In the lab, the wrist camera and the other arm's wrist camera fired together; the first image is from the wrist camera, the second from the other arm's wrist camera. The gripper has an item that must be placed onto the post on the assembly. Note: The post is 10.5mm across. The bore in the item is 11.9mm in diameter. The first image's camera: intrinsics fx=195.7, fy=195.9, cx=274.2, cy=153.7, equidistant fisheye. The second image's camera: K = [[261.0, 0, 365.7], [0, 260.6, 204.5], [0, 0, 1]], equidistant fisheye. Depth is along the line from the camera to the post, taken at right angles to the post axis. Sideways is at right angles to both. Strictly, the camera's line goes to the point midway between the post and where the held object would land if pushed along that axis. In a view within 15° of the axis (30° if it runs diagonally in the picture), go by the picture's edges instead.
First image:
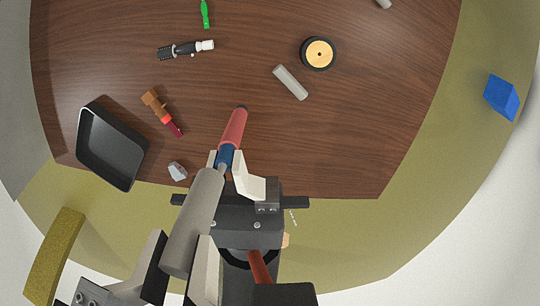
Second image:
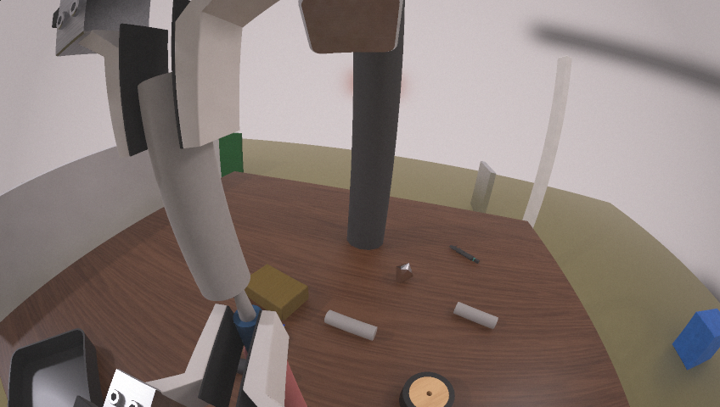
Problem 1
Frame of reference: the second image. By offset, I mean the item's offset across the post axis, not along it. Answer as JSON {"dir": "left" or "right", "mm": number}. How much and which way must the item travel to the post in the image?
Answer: {"dir": "right", "mm": 2.7}
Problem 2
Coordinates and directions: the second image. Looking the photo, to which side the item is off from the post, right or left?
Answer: Left
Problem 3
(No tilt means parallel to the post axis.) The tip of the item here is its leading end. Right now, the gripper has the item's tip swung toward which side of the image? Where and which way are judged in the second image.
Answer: Right
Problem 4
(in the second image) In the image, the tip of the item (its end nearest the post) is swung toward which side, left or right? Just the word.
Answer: right
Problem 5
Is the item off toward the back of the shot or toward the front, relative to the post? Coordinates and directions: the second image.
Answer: Toward the back
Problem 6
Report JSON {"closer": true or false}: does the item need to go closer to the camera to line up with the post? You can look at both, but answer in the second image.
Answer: {"closer": true}
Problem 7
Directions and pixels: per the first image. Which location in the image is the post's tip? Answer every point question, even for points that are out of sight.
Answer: [218, 178]
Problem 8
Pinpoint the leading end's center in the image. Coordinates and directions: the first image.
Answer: [211, 178]
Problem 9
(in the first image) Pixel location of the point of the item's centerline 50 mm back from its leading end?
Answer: [179, 266]
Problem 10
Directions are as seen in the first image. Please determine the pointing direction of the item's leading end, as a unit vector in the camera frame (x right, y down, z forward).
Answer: [0.04, -0.59, 0.81]
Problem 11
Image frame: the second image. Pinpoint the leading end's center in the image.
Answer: [225, 282]
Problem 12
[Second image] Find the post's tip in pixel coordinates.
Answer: [237, 287]
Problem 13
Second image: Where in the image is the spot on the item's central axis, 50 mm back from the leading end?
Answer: [171, 93]
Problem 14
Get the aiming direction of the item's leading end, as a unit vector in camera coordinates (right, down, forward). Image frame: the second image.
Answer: [0.06, 0.90, 0.42]
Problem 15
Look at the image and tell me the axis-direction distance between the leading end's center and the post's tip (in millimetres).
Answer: 0.6 mm
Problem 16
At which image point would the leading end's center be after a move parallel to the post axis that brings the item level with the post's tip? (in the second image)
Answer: [226, 284]
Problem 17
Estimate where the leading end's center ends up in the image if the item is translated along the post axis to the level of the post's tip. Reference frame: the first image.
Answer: [211, 177]
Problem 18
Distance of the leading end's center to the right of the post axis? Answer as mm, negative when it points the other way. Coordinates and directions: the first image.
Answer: -4.0
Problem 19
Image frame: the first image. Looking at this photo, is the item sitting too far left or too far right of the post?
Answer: It's sitting too far left.
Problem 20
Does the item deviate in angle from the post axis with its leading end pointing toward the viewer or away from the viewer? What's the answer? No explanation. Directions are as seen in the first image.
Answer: Toward
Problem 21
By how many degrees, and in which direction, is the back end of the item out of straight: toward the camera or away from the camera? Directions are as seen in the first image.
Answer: 3°, away from the camera
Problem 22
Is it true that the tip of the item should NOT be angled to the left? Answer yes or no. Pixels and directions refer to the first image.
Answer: no
